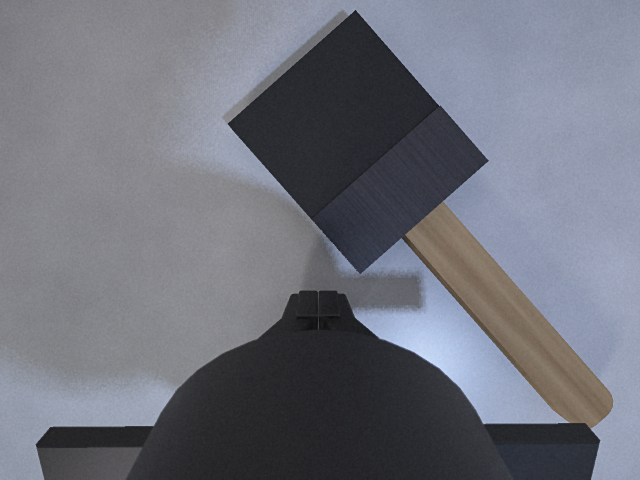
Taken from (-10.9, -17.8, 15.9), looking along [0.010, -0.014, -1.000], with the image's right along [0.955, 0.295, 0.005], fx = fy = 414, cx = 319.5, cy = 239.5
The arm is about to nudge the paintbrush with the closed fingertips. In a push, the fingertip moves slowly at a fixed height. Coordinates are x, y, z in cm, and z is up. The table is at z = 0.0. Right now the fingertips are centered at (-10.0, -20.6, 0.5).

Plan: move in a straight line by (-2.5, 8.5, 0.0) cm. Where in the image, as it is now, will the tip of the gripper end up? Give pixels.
(320, 73)

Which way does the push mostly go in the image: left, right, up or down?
up

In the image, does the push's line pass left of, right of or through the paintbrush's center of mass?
Left of it

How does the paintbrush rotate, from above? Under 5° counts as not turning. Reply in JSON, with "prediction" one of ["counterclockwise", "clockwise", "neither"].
{"prediction": "clockwise"}
